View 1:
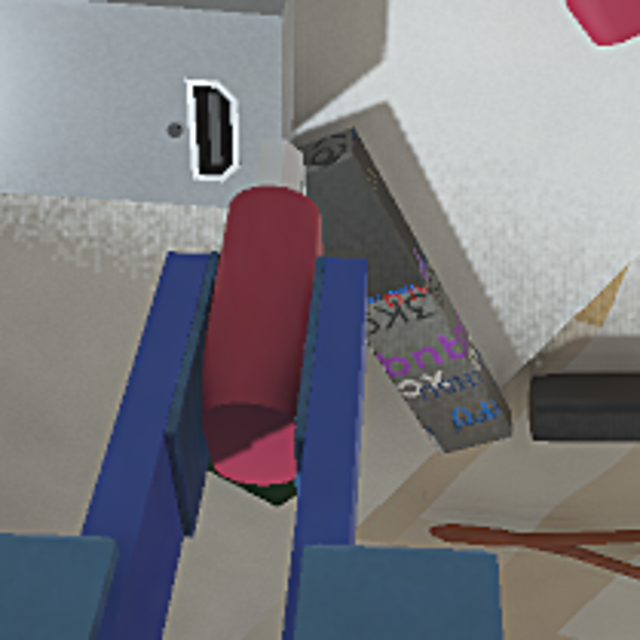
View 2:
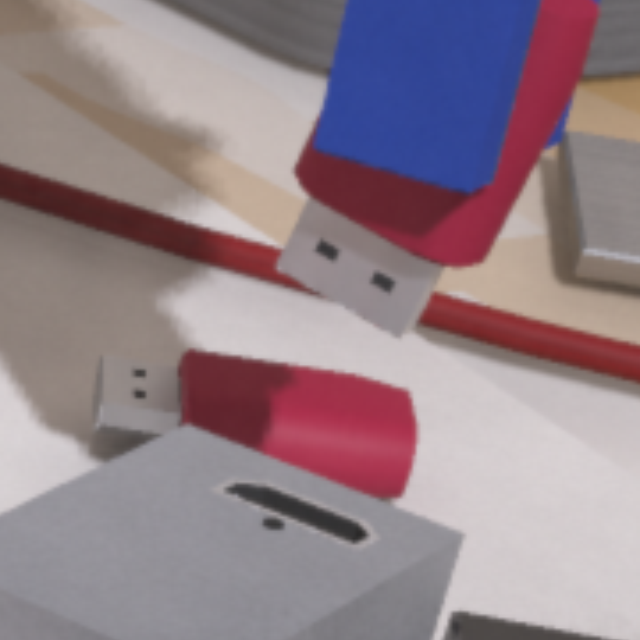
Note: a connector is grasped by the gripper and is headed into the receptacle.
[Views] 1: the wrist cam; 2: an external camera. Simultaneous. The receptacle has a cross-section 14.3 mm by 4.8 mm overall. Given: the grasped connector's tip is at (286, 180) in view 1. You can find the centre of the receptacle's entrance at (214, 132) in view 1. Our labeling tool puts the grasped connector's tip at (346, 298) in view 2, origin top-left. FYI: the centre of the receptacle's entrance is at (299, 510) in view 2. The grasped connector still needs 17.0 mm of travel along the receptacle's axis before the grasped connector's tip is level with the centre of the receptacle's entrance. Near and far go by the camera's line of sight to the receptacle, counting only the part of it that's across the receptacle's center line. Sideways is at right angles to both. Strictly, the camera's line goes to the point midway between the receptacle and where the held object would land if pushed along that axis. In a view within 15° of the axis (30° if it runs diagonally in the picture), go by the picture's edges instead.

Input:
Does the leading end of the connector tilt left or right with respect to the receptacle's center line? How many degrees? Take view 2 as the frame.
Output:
Left, 10 degrees
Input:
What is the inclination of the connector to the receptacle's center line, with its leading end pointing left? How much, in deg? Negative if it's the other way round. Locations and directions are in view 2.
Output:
10
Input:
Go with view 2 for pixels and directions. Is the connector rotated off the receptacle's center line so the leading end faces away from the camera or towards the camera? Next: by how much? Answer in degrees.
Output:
Away, 5 degrees
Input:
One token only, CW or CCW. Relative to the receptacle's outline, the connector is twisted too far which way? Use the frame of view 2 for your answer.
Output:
CCW
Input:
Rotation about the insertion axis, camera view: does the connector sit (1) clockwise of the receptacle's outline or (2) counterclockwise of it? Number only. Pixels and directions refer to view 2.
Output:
2
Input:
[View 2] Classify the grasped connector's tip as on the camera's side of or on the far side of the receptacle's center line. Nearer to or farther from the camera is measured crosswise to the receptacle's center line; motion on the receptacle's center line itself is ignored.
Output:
Far side
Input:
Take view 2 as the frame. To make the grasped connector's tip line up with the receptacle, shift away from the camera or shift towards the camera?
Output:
Towards
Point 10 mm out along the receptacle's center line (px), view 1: (202, 177)
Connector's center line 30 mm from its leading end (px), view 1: (257, 408)
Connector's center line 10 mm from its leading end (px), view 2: (391, 207)
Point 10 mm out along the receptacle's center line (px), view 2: (326, 415)
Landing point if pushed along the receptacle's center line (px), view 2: (302, 460)
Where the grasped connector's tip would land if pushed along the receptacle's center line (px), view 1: (297, 101)
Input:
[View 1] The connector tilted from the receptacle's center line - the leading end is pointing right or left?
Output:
Left
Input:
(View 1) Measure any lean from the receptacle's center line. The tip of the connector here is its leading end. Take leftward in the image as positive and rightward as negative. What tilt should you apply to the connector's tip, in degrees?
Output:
-2°
